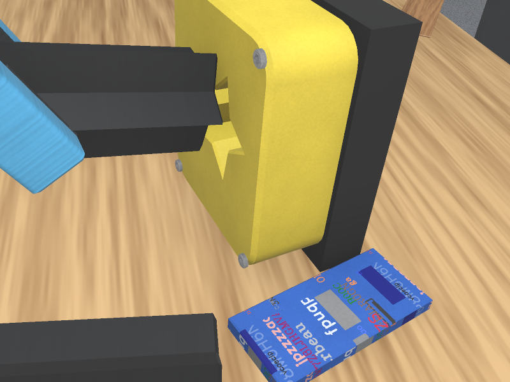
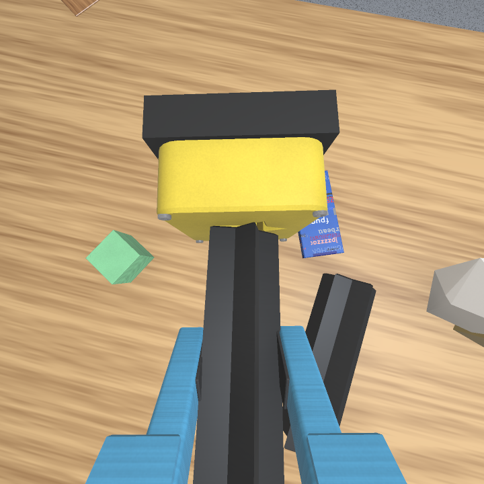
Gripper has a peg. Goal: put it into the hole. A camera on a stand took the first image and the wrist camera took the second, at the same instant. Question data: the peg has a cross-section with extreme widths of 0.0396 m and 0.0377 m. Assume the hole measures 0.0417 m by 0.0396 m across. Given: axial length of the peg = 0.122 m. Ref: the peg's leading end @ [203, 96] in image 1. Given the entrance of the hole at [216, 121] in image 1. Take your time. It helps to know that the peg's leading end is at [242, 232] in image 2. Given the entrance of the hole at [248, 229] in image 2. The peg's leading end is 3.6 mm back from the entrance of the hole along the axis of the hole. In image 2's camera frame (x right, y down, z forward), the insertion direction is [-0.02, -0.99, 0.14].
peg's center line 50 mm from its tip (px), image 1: [63, 98]
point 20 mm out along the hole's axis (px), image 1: [166, 132]
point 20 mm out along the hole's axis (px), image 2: [249, 261]
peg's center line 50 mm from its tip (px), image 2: [239, 325]
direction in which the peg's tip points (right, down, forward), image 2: [0.03, -0.96, 0.28]
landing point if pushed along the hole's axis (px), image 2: [241, 226]
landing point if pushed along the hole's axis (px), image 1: [212, 95]

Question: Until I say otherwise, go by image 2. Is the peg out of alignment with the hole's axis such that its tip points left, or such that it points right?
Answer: right

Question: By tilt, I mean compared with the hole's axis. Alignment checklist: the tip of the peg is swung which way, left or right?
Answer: right

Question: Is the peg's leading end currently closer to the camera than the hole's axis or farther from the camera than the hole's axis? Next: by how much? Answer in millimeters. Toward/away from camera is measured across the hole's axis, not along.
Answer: closer, 9 mm

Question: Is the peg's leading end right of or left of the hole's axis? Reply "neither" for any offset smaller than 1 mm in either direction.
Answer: left

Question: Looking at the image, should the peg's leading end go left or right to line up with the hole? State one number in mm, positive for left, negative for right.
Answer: -4

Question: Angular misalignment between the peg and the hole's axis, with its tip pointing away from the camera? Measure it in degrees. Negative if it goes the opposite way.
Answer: 8.6

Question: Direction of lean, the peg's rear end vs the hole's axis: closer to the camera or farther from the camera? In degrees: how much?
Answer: closer, 8.6 degrees
